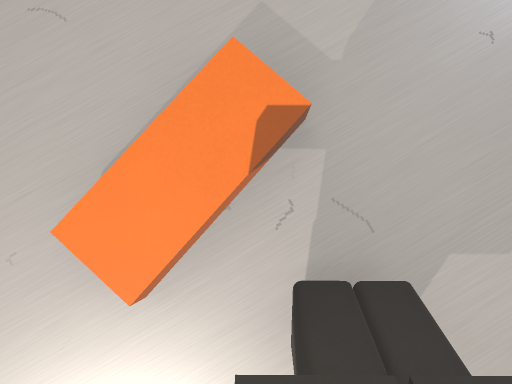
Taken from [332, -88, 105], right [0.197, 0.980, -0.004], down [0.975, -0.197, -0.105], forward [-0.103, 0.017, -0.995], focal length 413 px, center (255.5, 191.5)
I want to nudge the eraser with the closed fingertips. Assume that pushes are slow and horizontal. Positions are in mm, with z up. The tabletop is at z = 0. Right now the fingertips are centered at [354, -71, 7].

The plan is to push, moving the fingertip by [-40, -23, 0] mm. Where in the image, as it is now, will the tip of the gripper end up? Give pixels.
[219, 162]

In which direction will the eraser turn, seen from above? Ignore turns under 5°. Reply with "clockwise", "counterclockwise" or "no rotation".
counterclockwise

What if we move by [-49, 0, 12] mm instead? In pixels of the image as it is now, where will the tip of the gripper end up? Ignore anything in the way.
[310, 92]
